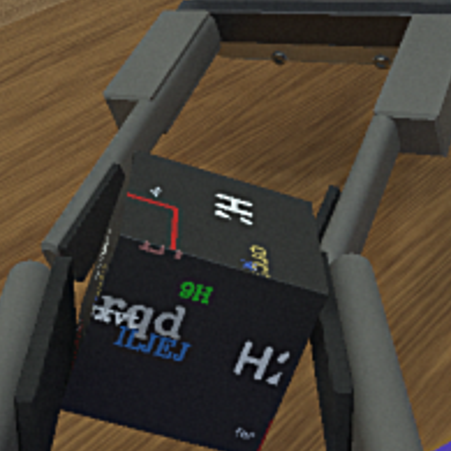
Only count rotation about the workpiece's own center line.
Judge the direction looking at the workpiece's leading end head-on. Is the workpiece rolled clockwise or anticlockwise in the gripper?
Anticlockwise

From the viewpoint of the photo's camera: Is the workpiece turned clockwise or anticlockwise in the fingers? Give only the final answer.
Clockwise

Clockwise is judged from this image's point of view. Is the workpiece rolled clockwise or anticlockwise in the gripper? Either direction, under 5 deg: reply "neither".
Clockwise

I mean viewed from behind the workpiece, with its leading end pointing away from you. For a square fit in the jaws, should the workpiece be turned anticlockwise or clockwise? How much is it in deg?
Anticlockwise, 19.7 deg
